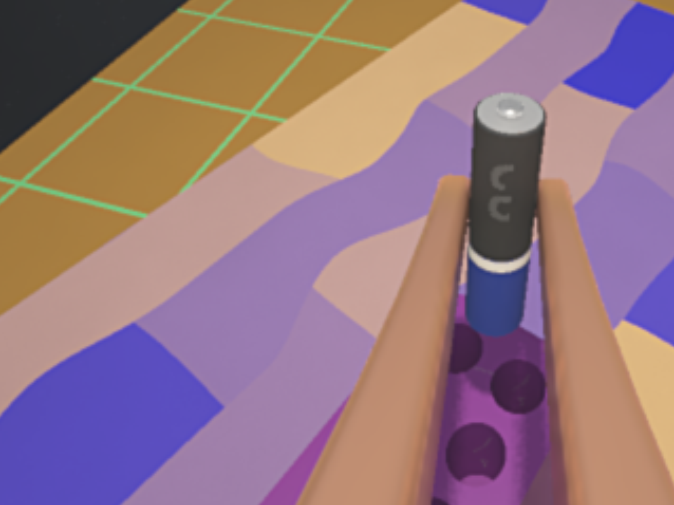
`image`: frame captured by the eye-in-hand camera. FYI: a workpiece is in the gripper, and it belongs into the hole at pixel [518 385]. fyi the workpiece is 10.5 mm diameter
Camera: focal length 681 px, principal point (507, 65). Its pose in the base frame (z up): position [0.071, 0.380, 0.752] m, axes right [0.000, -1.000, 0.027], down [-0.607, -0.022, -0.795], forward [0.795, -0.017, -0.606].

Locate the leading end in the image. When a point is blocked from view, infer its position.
(494, 312)
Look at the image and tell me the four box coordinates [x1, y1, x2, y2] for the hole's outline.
[490, 359, 546, 414]
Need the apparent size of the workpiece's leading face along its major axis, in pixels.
57 px
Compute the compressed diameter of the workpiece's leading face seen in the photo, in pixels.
48 px
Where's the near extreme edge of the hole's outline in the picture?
(517, 414)
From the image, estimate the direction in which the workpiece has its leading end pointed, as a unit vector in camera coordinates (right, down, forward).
[-0.06, 0.84, 0.54]
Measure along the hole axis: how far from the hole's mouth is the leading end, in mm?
27.9 mm
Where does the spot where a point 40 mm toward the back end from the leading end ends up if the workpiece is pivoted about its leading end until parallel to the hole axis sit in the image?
(498, 149)
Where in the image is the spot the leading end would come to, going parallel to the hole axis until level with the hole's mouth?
(492, 391)
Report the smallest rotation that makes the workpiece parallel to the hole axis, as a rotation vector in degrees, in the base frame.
[-2, -5, 0]
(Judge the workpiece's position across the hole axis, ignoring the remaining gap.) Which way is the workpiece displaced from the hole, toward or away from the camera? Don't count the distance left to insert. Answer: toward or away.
toward
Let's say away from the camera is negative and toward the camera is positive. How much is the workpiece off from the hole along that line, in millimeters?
+1.5 mm
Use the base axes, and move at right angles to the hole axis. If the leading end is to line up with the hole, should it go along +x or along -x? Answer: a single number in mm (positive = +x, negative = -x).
+1.3
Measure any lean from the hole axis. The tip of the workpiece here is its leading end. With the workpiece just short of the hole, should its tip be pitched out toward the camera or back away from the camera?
Back away from the camera
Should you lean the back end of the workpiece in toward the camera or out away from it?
toward
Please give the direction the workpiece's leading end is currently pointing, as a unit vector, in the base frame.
[-0.08, 0.03, -1.00]
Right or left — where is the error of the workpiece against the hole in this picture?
Left
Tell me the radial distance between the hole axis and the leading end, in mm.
5.4 mm
